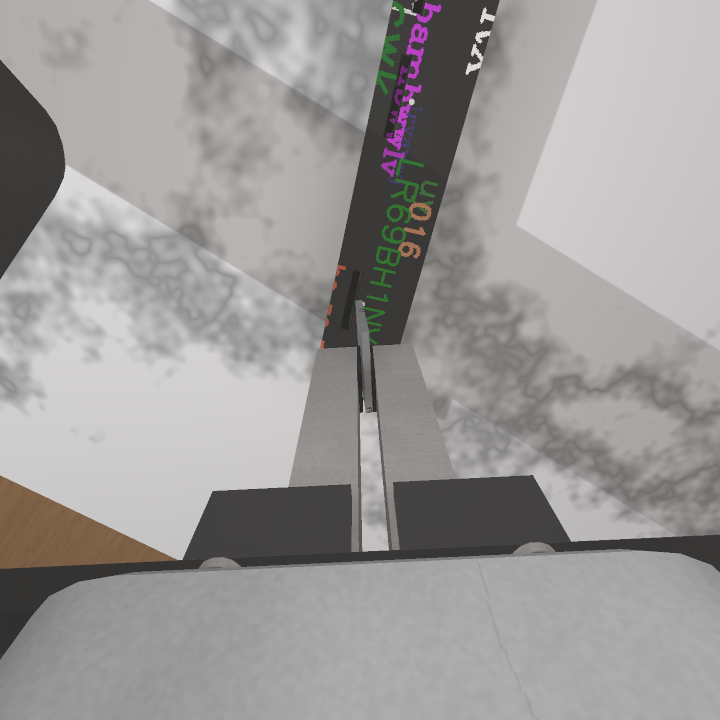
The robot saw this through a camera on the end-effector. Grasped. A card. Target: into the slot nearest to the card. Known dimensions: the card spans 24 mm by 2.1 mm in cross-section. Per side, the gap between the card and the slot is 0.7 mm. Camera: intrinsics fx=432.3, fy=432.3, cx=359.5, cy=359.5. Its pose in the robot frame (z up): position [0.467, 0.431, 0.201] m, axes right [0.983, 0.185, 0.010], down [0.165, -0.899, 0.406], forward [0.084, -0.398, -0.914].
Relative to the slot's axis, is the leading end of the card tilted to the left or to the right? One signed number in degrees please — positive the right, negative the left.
-2.7
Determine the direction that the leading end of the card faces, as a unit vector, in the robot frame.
[-0.04, -0.03, -1.00]
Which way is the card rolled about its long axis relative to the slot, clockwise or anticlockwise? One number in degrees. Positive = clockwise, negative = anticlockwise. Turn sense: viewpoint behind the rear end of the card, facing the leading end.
-16.1
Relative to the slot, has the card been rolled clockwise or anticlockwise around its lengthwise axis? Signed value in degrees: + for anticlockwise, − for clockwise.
16.1
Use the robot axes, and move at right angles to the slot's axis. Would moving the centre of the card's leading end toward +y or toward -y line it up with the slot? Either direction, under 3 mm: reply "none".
none
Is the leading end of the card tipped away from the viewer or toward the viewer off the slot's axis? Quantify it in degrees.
Away, 1.2 deg
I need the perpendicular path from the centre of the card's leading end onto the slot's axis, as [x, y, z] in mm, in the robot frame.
[-3.5, -0.5, 0.0]
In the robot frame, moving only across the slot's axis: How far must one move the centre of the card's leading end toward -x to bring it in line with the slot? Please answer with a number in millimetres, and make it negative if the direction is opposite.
3.5
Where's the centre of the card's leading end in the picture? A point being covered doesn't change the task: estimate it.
(360, 334)
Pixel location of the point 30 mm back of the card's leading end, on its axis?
(366, 371)
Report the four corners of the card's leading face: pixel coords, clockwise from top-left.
(355, 300), (361, 299), (365, 366), (359, 367)
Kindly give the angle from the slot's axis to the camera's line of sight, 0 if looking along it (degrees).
16.3 deg
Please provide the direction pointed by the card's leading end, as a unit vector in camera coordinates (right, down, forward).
[-0.06, -0.39, 0.92]
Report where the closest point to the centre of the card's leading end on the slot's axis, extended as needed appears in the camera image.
(350, 334)
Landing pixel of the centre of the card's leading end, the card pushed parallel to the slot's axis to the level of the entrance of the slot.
(359, 301)
